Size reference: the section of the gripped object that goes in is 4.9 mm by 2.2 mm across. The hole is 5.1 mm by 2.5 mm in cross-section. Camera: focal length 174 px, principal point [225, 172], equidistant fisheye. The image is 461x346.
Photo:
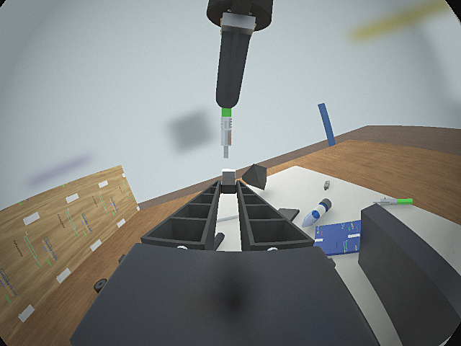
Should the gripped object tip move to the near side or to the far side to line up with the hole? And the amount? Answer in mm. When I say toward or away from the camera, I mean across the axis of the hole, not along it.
Hard to tell from this view: somewhere between 7.0 mm to the near side and 16.0 mm to the far side. I'd look again from closer, or from another side.

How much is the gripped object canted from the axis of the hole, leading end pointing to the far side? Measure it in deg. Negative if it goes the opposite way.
0

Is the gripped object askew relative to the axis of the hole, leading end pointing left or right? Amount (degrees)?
0°

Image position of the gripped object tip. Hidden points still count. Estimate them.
[225, 158]

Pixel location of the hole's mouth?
[228, 170]

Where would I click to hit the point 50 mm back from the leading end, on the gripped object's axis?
[226, 110]

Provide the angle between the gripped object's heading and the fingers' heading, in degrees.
10°

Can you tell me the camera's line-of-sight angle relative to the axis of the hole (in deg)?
79°

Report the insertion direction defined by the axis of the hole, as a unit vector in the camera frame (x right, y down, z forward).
[-0.01, 0.98, 0.21]

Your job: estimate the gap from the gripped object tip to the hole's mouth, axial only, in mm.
12.7 mm

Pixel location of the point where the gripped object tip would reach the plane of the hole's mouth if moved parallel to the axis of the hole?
[225, 169]

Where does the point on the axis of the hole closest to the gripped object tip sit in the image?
[229, 158]
